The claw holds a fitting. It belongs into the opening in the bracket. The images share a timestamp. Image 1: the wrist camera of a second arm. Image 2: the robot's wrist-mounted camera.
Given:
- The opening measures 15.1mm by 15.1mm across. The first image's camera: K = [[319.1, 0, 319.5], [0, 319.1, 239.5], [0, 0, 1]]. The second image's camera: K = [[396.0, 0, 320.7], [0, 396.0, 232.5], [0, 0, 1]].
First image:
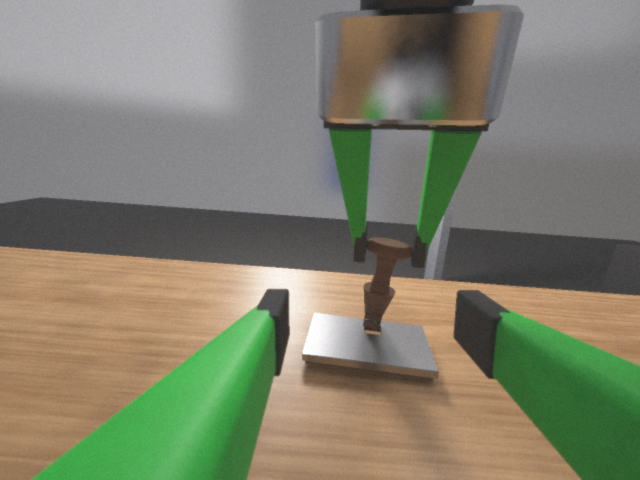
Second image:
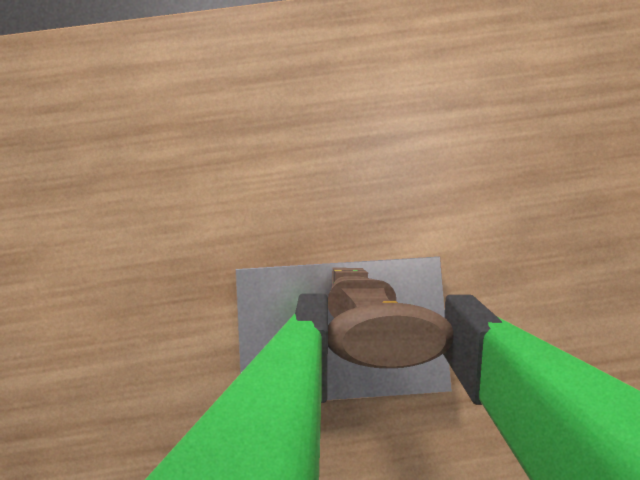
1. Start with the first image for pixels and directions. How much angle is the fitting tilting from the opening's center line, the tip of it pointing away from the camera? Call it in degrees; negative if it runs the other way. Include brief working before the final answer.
If it were straight, the fitting would be seen about 61° from end-on
It's seen about 52° from end-on
Its back end leans 61 - 52 = 9° closer to the camera, so its tip points farther from the camera
=> 9

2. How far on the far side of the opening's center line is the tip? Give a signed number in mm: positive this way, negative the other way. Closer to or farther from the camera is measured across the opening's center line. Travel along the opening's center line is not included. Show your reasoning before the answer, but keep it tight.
Tip at [371, 323], opening at [372, 329]
Gap along the axis ≈ 1.9 mm
Pushed straight in, it lands at [371, 324]
Its miss has a component of 4.2 px farther from the camera
Scale that way ≈ 0.56 px/mm
Offset = 4.2 / 0.56 = 7.5 mm
=> 7.5

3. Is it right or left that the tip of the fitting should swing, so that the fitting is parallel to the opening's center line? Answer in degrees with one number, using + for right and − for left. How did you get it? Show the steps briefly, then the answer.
Tip at [371, 323]
50 mm back along its center line: [382, 276]
If it were straight, that would be at [377, 271]
The difference has a component of 5.2 px right
At about 1.19 px/mm, that's 5.2 / 1.19 = 4.4 mm
Its back end leans asin(4.4 / 50) = 5° that way, so its tip points left
=> 5
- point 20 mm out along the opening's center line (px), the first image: [375, 309]
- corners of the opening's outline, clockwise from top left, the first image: [364, 324], [380, 326], [382, 335], [364, 332]
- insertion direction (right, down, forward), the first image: [-0.07, 0.96, 0.26]
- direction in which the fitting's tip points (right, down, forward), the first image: [-0.12, 0.90, 0.42]
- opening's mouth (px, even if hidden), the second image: [350, 297]
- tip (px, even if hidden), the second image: [346, 282]
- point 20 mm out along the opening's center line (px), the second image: [354, 301]
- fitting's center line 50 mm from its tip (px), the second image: [369, 310]
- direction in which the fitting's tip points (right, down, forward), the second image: [-0.10, -0.08, 0.99]
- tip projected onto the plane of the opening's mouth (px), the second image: [346, 282]
